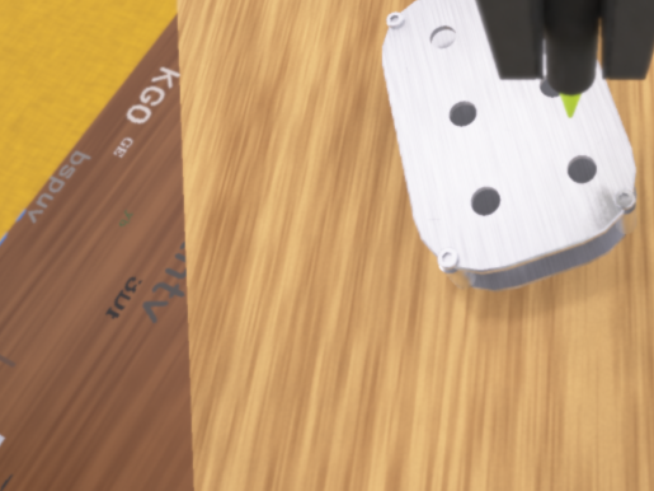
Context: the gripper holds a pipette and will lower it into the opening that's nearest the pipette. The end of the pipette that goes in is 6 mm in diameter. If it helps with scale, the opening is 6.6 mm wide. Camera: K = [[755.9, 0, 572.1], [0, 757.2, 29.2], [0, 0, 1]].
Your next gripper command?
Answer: Swing the pipette's rear end 5° left, pivoting on its lower end. Shift the pipette 0.0029 m closer to the camera. Then push it straight in.
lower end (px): (570, 115)
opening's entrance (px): (581, 169)
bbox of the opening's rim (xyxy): [566, 154, 596, 183]
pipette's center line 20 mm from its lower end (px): (571, 66)
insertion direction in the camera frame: [0.08, 0.52, 0.85]
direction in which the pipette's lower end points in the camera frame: [-0.01, 0.52, 0.85]
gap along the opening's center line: 0.0216 m
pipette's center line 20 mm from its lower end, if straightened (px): (560, 66)
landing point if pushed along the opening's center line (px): (578, 157)
